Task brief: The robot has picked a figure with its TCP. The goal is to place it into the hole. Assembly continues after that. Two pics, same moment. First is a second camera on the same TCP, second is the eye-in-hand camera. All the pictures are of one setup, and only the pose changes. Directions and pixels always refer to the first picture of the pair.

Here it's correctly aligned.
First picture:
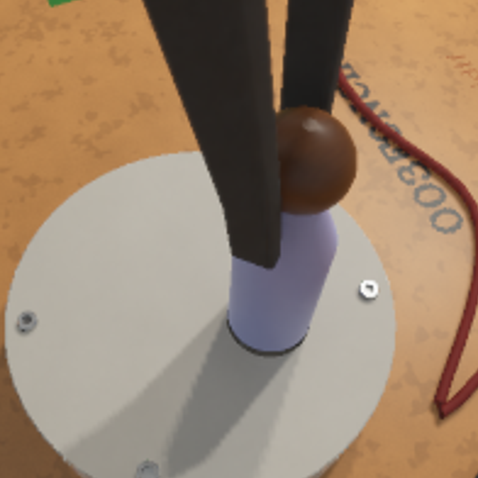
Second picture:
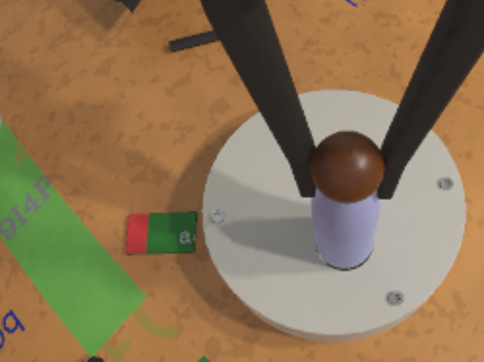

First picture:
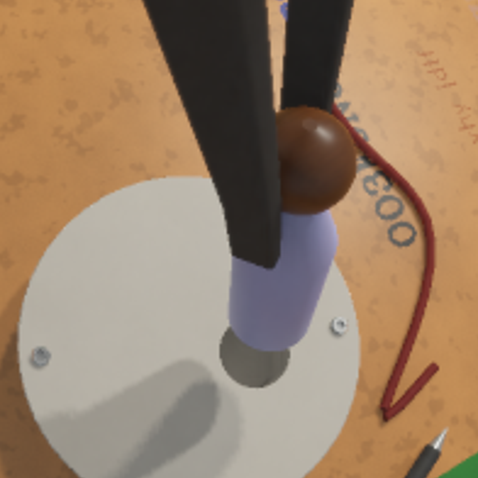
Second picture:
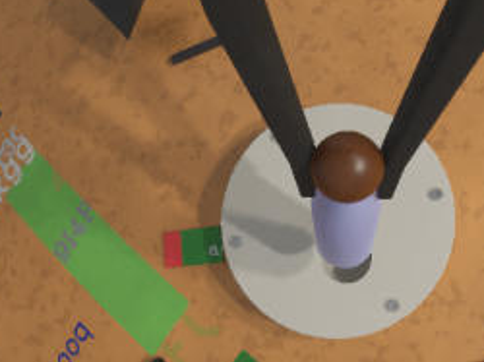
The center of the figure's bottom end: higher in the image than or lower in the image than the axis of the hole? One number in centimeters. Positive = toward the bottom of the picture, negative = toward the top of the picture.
-0.6

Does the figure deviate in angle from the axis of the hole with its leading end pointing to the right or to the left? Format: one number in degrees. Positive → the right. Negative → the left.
9.8

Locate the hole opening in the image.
(255, 352)

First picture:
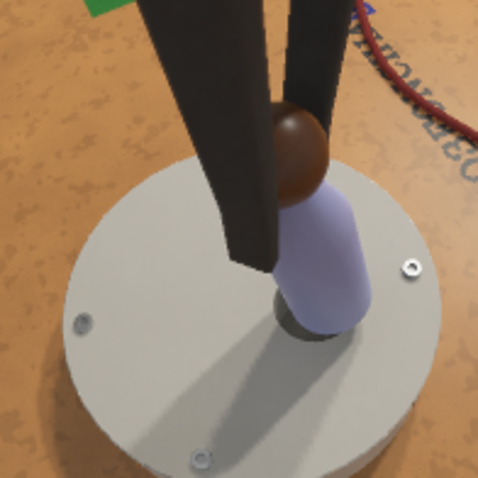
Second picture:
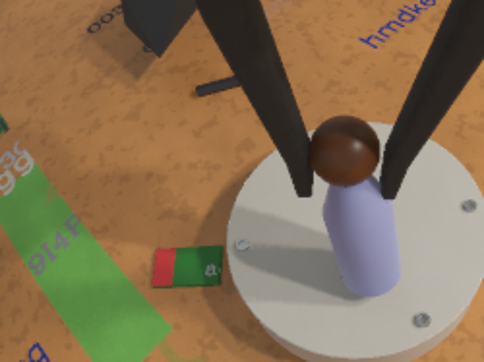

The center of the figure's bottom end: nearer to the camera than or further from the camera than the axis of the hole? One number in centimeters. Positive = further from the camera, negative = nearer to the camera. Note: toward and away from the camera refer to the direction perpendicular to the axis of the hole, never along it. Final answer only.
-0.1

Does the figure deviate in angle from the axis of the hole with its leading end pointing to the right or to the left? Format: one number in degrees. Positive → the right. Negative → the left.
10.0

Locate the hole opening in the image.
(314, 303)

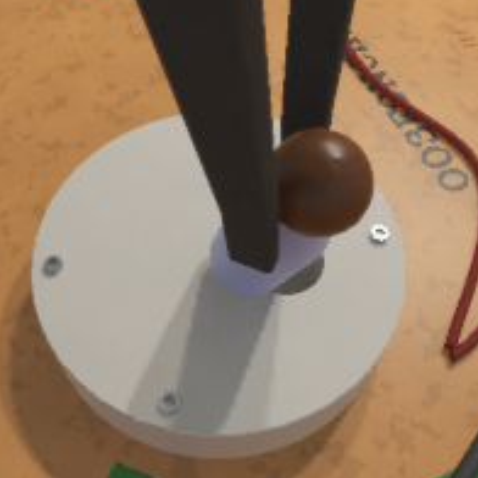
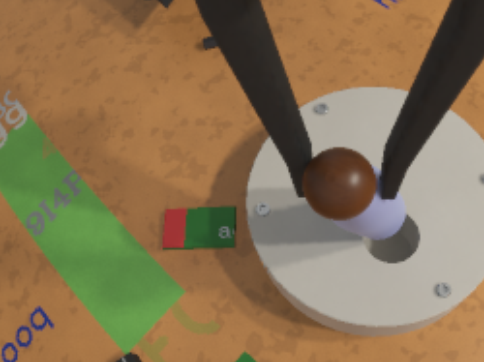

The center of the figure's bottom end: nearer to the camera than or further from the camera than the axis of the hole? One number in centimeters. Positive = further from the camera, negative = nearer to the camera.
-0.3

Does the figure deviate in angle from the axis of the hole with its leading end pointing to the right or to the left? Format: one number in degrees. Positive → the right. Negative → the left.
-11.2

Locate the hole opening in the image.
(284, 259)

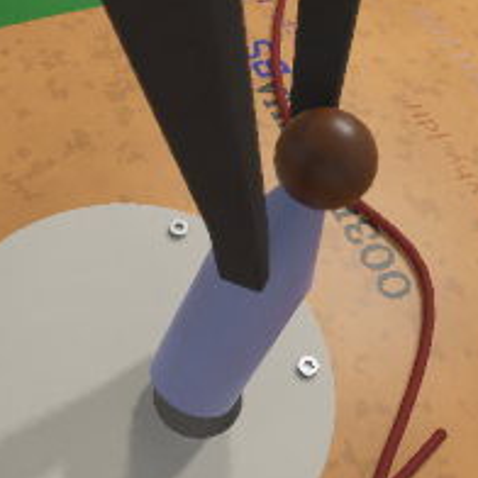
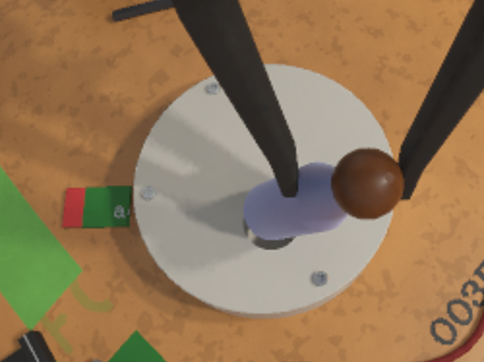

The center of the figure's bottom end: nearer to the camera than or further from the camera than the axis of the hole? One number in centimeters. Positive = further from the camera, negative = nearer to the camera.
0.0

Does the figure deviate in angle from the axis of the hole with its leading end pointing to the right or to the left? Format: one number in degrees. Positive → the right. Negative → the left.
-12.4

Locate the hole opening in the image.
(198, 395)

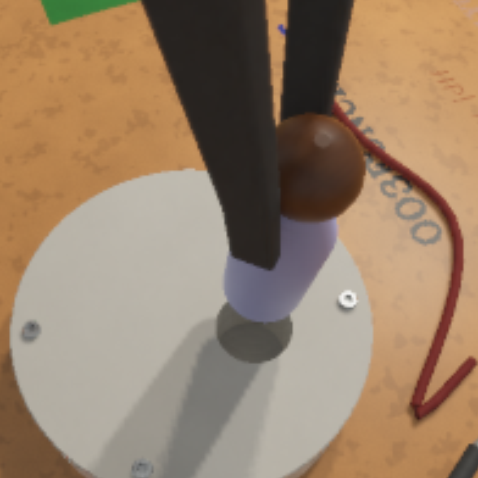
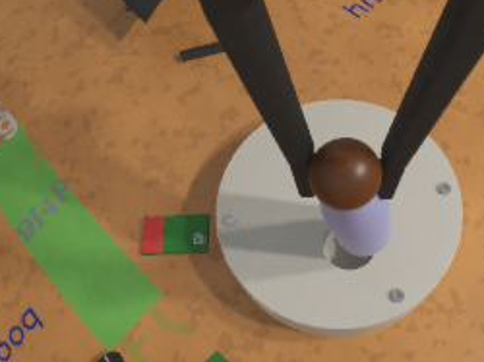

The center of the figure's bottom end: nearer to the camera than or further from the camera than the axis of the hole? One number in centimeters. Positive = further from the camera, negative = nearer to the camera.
0.6

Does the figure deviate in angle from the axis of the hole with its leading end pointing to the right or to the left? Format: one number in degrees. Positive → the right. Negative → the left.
-4.2

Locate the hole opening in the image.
(254, 327)
